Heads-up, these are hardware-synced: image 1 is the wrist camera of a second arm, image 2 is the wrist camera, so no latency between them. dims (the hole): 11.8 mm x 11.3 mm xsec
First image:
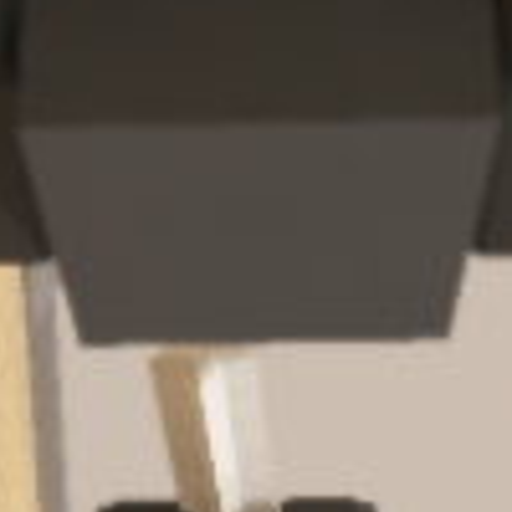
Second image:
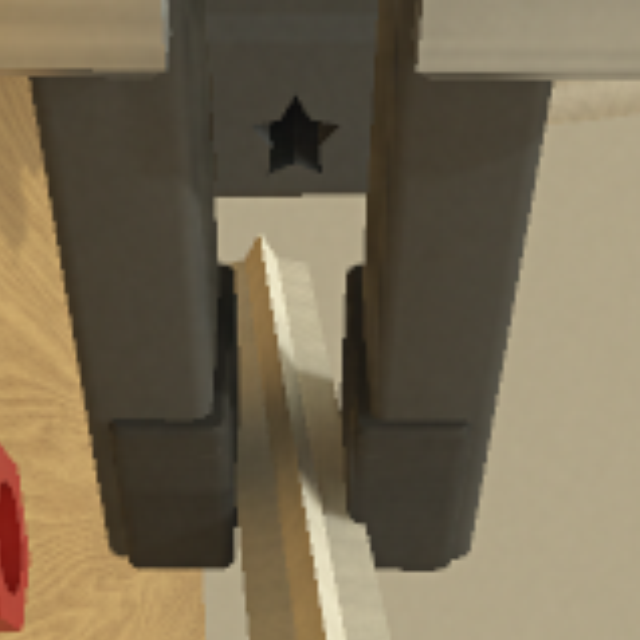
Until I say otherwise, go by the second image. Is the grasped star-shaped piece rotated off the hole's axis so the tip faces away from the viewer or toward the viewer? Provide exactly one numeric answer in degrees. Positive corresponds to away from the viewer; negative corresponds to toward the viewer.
12
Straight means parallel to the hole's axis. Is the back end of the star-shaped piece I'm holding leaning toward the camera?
Yes.
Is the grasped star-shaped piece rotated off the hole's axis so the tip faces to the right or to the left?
left
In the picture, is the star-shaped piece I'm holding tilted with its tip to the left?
Yes
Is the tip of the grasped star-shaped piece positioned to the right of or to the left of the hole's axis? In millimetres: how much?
left, 5.0 mm
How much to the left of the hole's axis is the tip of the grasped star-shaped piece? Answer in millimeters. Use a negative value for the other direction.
5.0
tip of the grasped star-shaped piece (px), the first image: (200, 338)
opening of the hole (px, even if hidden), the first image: (243, 192)
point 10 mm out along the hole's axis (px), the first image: (246, 249)
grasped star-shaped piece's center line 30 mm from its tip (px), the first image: (227, 494)
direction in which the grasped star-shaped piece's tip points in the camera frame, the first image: [-0.08, -0.54, -0.84]
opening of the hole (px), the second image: (295, 139)
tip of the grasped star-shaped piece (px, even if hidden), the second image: (260, 277)
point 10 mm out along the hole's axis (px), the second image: (297, 183)
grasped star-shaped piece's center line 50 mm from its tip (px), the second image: (297, 515)
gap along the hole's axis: 28.9 mm
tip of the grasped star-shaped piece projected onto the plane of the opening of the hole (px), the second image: (257, 140)
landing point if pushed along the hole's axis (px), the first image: (184, 192)
